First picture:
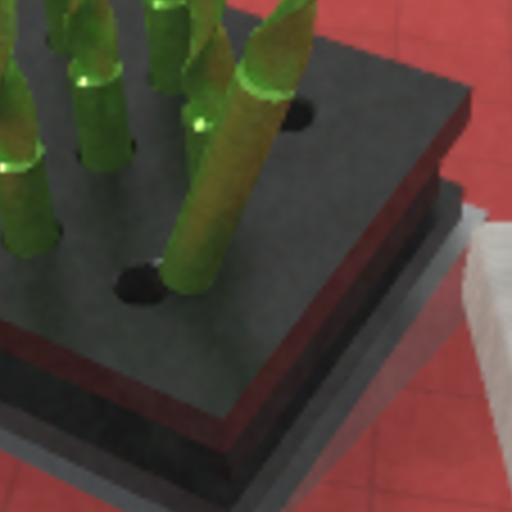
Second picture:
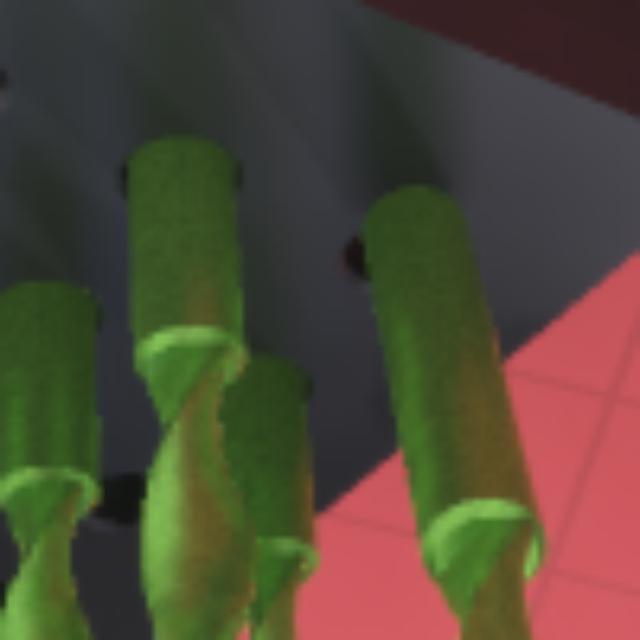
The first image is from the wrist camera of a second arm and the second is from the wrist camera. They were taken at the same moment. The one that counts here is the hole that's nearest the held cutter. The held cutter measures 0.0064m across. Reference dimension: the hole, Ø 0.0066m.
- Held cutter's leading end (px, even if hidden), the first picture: (184, 277)
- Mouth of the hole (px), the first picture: (144, 281)
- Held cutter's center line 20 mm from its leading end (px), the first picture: (236, 152)
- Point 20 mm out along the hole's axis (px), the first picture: (127, 153)
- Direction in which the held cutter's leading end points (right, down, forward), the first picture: [-0.24, 0.63, 0.74]
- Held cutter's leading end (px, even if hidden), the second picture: (413, 225)
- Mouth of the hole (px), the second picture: (398, 259)
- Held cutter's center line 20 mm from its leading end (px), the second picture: (457, 425)
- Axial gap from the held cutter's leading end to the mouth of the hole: 1.0 mm
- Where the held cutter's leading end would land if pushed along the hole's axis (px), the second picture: (411, 212)
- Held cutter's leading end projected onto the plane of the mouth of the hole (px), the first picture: (185, 283)
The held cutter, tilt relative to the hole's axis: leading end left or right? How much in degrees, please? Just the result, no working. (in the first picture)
19.3° left
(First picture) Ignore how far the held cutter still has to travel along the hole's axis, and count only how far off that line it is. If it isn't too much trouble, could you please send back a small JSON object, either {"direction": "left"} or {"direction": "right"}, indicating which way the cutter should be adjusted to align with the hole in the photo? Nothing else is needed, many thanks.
{"direction": "left"}
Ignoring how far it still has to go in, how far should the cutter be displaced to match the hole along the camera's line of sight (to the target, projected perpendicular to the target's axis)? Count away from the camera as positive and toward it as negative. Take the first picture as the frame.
+0.9 mm
